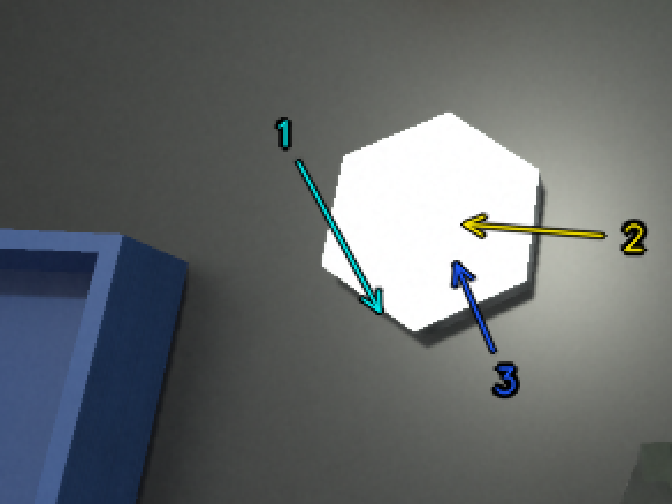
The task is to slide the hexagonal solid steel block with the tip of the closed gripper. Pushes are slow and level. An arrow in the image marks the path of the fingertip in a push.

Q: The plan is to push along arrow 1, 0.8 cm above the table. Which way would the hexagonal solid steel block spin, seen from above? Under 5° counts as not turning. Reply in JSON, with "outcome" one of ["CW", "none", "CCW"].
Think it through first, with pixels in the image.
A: The push goes from [298, 161] to [379, 311].
In the image, it goes mostly down.
The center of mass is at [436, 222].
The push's line passes left of the center of mass.
Pushing down, left of the center of mass, turns it counterclockwise.
Answer: {"outcome": "CCW"}
